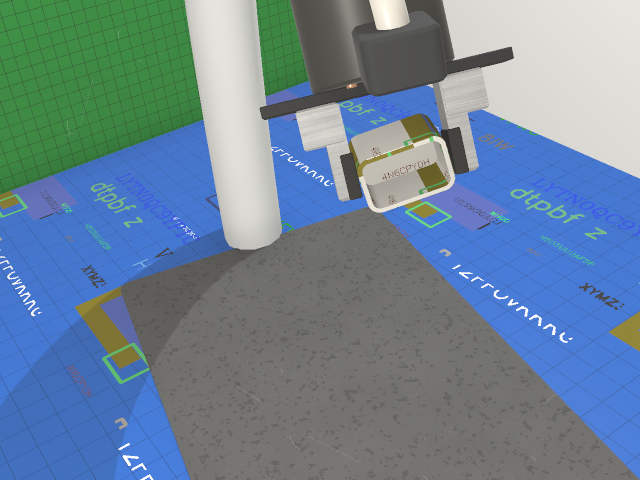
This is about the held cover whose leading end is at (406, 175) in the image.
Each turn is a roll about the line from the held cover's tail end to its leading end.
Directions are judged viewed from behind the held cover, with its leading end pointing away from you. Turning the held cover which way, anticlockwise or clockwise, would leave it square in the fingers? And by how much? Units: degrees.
6 degrees anticlockwise
